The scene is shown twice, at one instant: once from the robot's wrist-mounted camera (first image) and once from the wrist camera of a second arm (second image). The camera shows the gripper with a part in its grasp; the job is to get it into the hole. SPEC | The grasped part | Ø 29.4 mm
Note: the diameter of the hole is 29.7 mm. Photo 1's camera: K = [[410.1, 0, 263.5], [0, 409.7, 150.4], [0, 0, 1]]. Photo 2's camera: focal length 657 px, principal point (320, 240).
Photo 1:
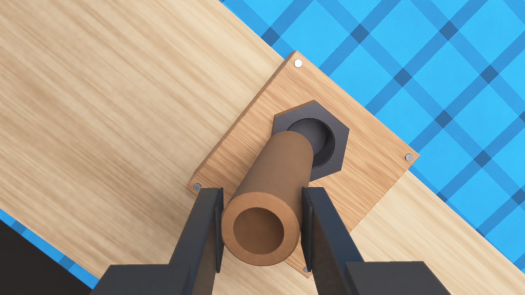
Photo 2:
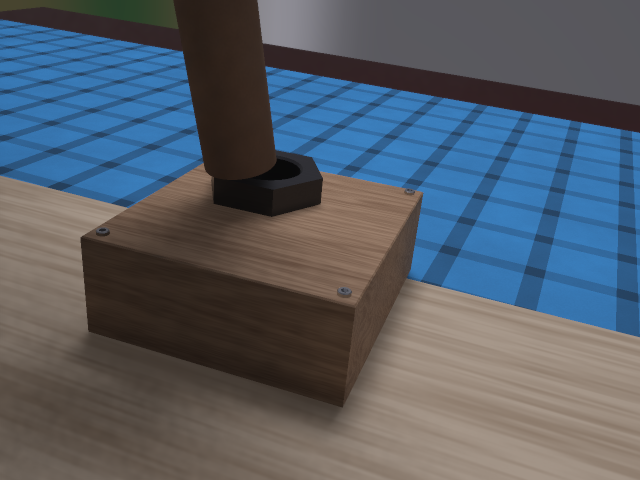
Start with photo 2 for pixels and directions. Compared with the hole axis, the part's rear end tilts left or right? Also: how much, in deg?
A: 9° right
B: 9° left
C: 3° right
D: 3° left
B
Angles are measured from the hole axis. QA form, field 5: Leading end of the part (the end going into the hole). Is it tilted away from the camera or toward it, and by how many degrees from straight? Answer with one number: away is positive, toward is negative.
6°
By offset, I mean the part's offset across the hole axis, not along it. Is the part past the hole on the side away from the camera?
No
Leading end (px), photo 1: (288, 155)
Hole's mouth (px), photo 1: (308, 144)
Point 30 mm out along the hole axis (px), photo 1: (316, 155)
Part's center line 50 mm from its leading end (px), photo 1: (276, 184)
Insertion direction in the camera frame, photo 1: [-0.02, -0.21, 0.98]
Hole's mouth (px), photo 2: (265, 166)
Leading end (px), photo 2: (240, 162)
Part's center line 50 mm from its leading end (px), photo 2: (221, 40)
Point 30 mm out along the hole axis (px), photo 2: (269, 96)
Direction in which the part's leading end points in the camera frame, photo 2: [0.07, 0.84, 0.54]
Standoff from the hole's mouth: 4.2 mm
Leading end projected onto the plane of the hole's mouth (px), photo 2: (240, 172)
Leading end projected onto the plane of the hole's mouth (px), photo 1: (287, 153)
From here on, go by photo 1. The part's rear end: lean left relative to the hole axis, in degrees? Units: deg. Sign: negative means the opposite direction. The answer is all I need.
11
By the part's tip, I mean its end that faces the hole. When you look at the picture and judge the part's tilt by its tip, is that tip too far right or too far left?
The tip is too far right.
